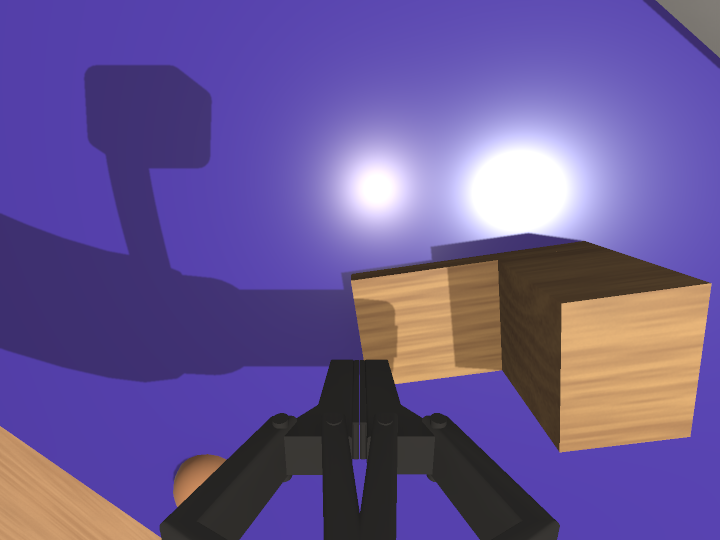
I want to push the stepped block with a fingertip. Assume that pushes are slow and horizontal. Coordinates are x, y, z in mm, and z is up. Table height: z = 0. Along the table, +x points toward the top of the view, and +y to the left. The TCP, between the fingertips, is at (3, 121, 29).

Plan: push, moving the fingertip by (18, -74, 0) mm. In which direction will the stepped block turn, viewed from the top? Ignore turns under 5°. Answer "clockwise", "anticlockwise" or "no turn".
no turn

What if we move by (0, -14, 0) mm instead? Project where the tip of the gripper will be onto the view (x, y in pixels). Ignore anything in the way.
(395, 374)

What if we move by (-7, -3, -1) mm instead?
(366, 388)
